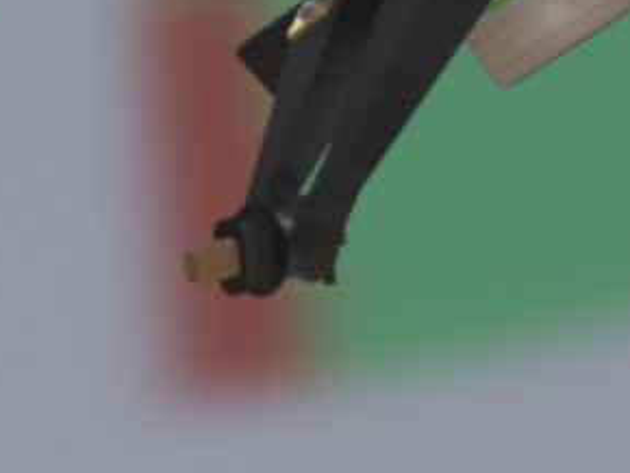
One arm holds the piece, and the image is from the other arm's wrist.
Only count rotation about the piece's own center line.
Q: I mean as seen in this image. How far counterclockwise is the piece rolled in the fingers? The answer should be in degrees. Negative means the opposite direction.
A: -13
